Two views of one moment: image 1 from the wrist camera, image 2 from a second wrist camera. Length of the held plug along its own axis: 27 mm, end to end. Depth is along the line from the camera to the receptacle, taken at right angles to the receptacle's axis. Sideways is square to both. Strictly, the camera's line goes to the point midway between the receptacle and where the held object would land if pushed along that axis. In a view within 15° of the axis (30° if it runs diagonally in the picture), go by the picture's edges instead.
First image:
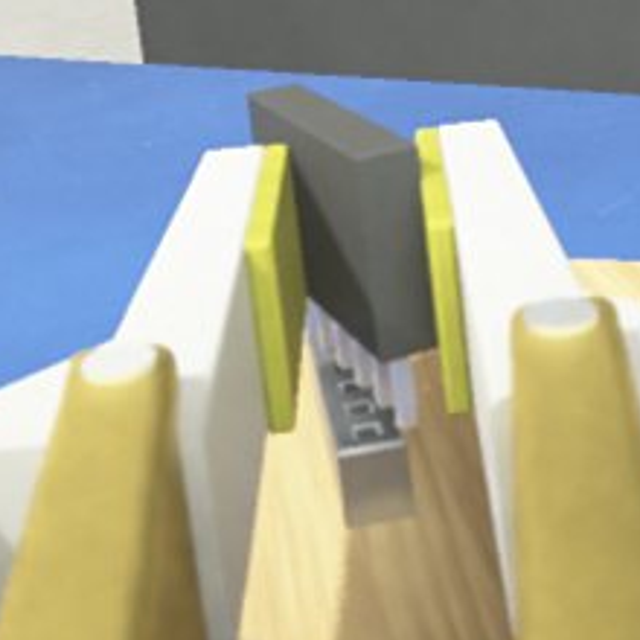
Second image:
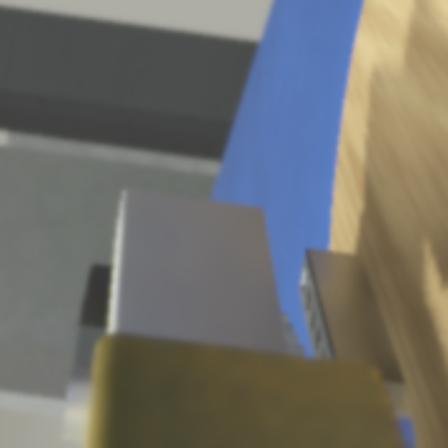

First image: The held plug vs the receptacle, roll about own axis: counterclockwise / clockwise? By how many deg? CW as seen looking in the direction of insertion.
14 deg counterclockwise
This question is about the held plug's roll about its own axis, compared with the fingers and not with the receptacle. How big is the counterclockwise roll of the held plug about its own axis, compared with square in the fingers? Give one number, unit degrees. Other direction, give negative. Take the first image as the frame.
22
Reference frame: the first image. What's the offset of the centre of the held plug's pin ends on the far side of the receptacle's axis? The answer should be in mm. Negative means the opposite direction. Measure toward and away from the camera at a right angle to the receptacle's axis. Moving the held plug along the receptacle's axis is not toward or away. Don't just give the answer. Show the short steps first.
The first image: leading end at (356, 374), receptacle at (349, 375)
The second image: leading end at (300, 347), receptacle at (315, 328)
Let g be the gap along the axis, d the offset away from the first image's camera, and s the offset to the right in the first image
s ≈ 0.7 mm
In the first image it looks 0.0 mm out along the axis: 0.91 g + 0.41 d = 0.0
In the second image it looks 2.4 mm across the axis (down is positive): -0.53 d - 0.85 s = 2.4
Solving: g = 2.5 mm, d = -5.7 mm
Answer: -5.7
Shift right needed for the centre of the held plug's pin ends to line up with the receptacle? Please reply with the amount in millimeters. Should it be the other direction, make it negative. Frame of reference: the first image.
-0.7
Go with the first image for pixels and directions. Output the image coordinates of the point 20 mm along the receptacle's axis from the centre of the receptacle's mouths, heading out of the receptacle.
(326, 191)
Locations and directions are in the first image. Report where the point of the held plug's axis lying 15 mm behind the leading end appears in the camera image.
(338, 231)
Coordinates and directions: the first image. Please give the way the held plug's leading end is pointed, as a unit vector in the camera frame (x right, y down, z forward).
[0.12, 0.98, 0.15]
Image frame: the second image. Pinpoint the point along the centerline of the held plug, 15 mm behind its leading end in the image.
(178, 330)
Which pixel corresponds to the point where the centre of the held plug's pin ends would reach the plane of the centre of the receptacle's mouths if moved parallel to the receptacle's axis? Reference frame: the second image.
(321, 350)
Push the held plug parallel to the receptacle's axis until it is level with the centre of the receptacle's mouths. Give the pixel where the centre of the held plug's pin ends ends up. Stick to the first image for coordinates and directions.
(359, 397)
